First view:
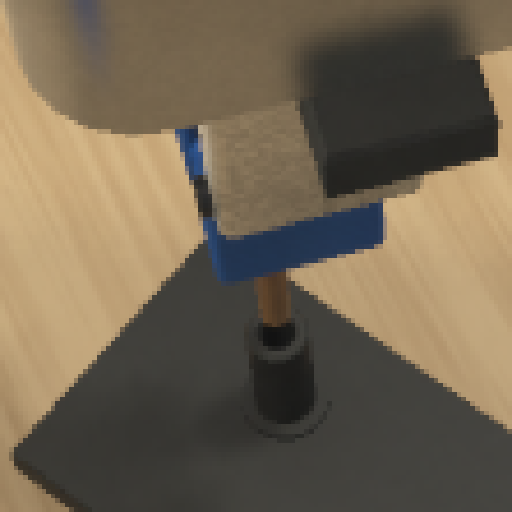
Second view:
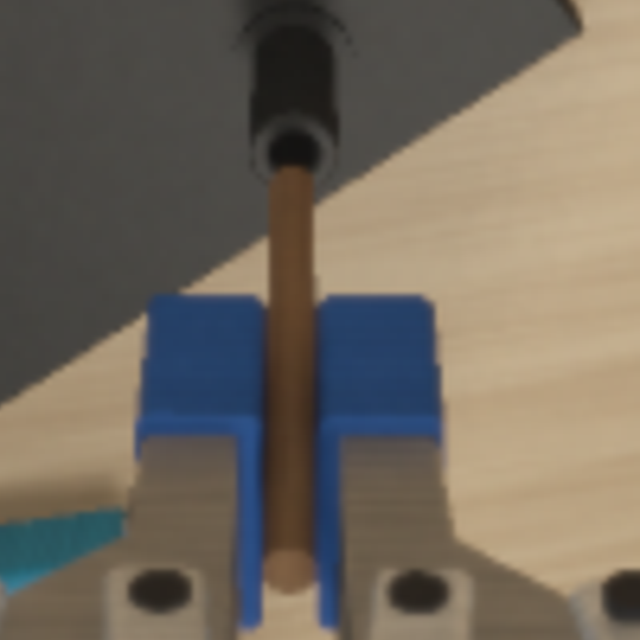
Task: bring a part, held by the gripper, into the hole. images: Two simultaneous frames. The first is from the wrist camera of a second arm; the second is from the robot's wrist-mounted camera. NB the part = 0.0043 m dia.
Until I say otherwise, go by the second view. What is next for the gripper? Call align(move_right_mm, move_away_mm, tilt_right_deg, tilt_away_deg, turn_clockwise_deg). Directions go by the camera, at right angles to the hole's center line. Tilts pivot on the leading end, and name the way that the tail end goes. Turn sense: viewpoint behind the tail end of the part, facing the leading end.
align(0.2, -0.1, 0, 0, 0)
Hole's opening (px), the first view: (277, 331)
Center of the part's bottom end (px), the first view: (275, 312)
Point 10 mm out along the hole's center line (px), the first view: (272, 299)
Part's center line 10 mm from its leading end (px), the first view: (271, 279)
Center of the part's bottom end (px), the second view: (292, 185)
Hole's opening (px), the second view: (294, 155)
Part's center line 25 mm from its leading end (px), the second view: (291, 317)
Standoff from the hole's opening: 6.2 mm
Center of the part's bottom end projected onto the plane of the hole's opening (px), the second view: (292, 156)
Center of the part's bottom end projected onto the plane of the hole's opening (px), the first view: (278, 332)
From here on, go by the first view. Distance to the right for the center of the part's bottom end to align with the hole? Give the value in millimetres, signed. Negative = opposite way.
-0.2
